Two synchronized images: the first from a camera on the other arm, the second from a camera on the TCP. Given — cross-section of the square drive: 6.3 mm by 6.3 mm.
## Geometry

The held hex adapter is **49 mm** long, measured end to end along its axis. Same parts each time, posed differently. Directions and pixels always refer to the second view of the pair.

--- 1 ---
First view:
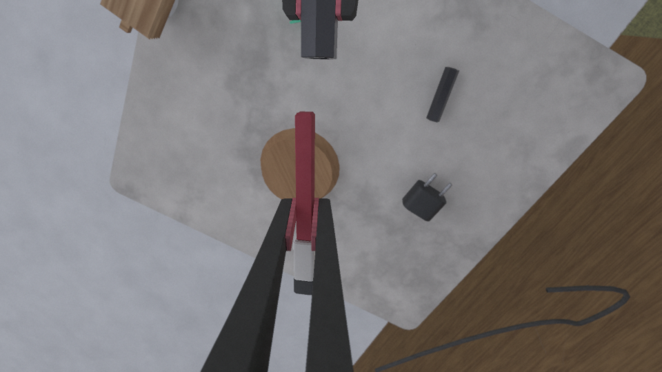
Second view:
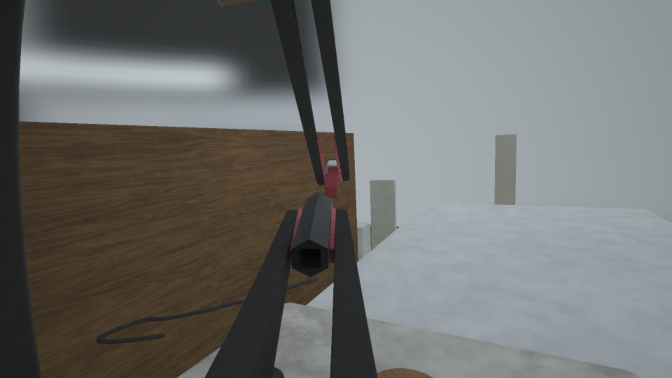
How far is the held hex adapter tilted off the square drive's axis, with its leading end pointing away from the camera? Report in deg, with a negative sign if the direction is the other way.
-3
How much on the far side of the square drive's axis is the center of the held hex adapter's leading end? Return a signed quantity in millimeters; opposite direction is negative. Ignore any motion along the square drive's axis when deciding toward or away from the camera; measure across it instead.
2.0
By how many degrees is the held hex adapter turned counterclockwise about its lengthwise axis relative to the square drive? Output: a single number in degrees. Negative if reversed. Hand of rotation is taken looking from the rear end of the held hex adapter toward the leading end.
0

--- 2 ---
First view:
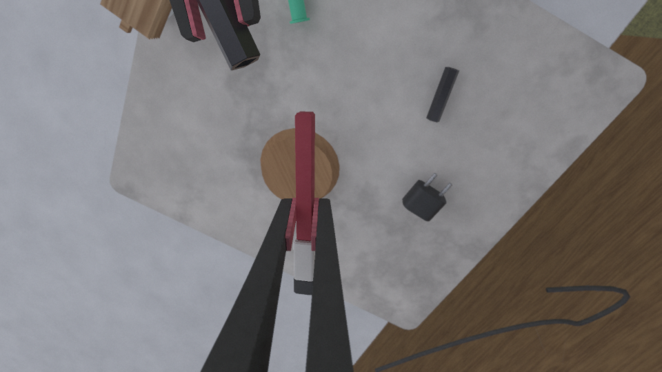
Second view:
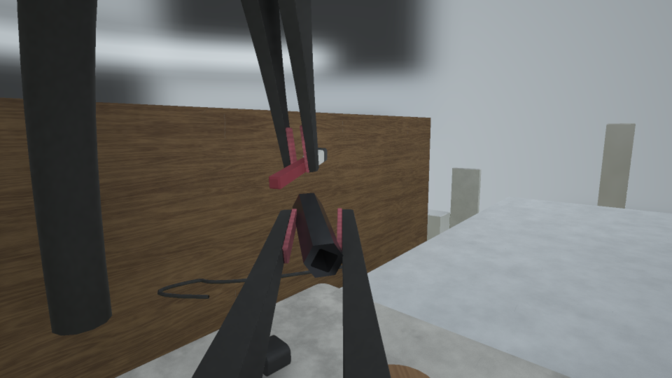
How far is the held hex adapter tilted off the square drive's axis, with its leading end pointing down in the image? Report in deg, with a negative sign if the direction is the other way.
-2
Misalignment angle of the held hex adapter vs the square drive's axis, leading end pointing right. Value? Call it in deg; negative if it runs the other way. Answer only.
-26
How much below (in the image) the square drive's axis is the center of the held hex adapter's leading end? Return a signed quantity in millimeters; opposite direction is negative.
3.7
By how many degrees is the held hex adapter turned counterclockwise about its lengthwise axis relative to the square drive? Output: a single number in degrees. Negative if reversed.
-29

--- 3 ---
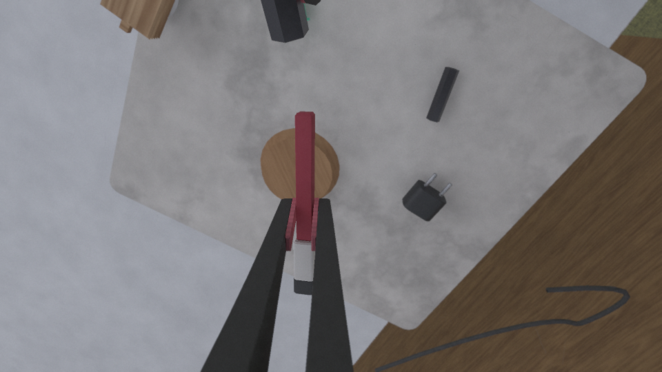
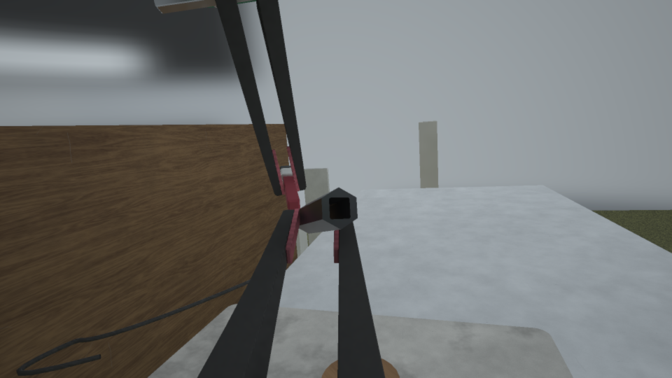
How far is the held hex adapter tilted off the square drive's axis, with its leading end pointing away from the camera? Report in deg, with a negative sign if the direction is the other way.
22
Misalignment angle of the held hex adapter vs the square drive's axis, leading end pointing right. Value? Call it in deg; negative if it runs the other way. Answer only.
-11
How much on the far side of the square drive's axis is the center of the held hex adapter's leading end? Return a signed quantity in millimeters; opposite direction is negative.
-1.5
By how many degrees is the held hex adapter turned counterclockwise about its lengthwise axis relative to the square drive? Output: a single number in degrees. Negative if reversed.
-4

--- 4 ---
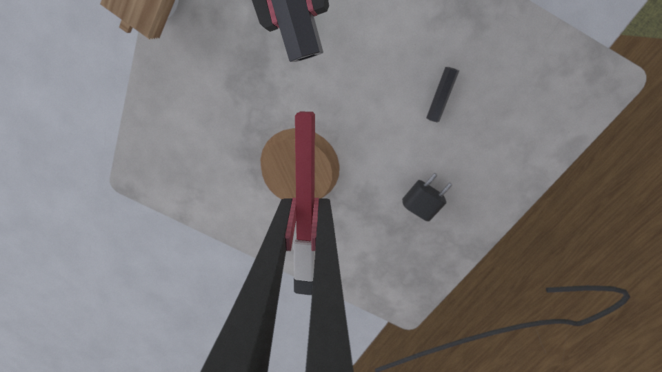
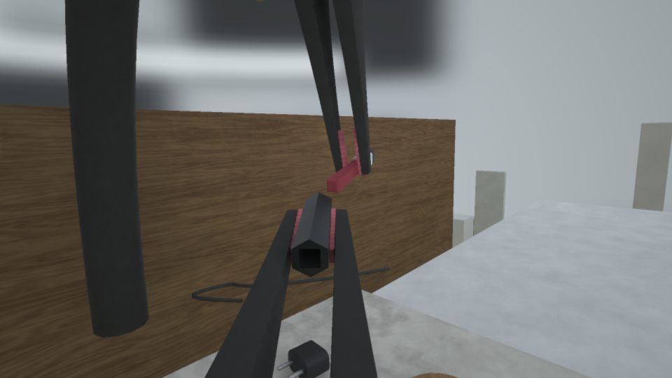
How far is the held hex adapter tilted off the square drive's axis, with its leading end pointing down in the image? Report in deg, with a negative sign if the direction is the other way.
0
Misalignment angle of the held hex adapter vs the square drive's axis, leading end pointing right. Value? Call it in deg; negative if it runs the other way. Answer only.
-17
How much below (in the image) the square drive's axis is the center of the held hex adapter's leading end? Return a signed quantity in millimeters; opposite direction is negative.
3.8
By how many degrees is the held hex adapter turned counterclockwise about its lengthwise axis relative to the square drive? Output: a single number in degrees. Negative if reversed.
-1

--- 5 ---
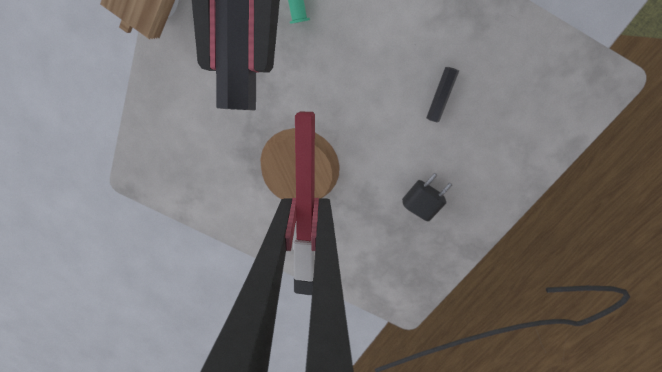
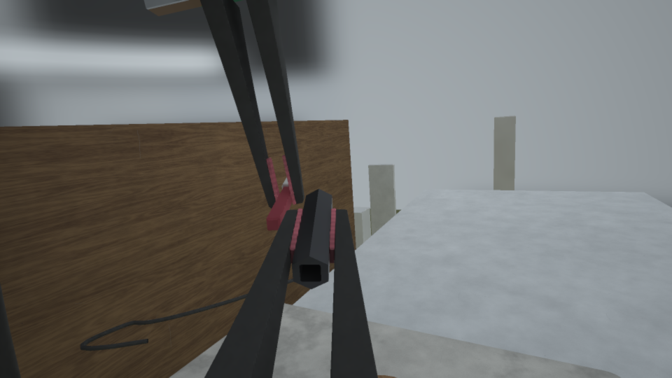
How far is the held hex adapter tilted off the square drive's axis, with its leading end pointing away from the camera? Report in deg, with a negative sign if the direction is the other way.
-8
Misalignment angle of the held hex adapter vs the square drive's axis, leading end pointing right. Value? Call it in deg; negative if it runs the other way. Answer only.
-3
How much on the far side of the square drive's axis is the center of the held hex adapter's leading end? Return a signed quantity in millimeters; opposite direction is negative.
-18.2
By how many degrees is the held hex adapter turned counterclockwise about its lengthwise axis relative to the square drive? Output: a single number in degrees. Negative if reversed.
-1
